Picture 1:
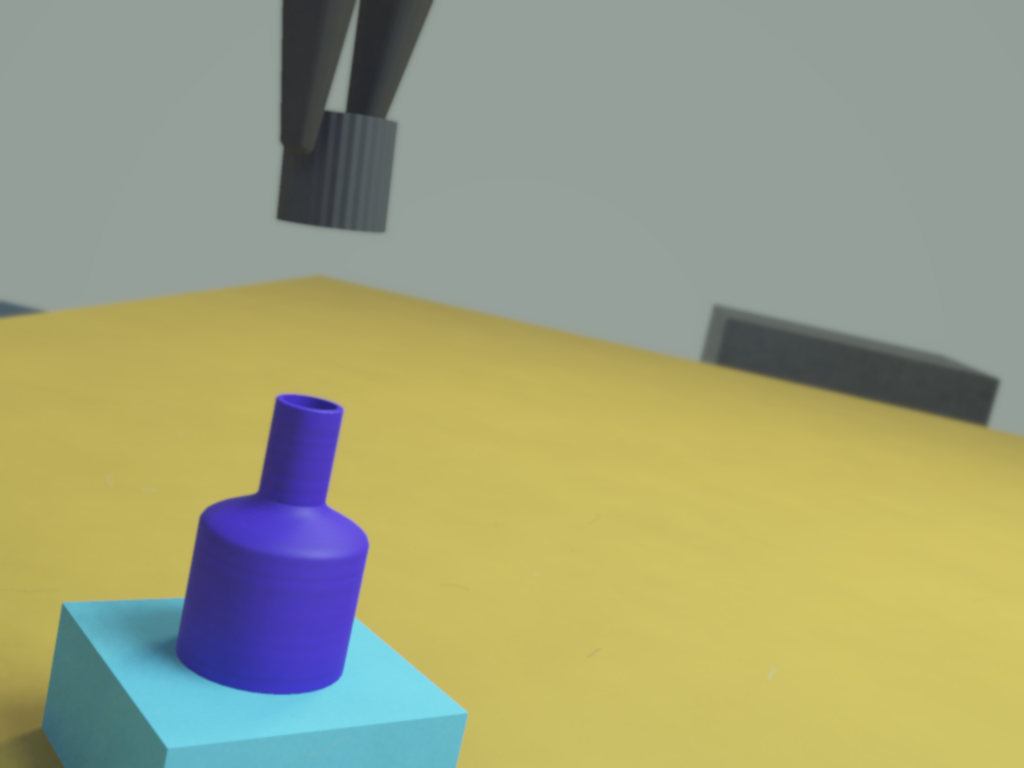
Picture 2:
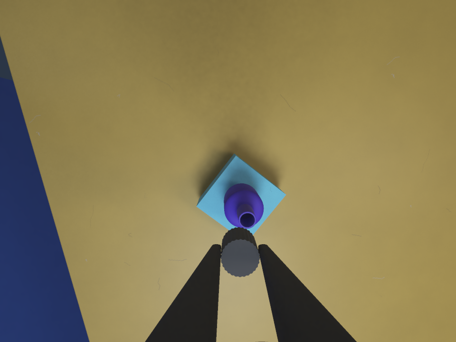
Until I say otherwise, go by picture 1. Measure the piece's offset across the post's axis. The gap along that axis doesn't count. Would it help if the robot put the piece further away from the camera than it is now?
Yes
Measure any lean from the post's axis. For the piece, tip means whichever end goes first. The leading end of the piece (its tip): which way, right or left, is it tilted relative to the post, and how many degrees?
Right, 5°
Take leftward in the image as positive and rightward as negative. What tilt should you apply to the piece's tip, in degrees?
5°
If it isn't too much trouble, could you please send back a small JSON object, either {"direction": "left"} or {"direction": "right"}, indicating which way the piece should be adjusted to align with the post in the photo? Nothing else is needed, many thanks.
{"direction": "right"}
